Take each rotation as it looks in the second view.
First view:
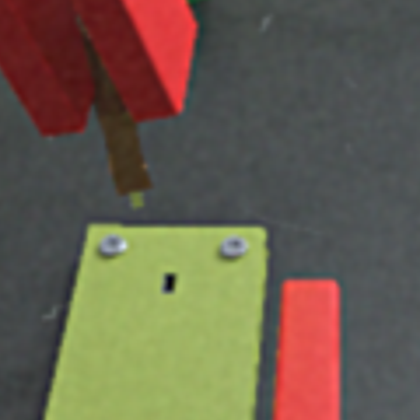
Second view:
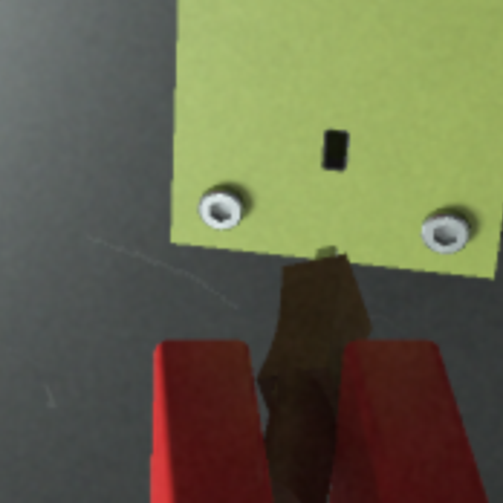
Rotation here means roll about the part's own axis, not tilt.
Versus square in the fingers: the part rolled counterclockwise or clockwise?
Counterclockwise

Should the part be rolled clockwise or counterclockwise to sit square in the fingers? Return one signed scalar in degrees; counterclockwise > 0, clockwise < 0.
-21
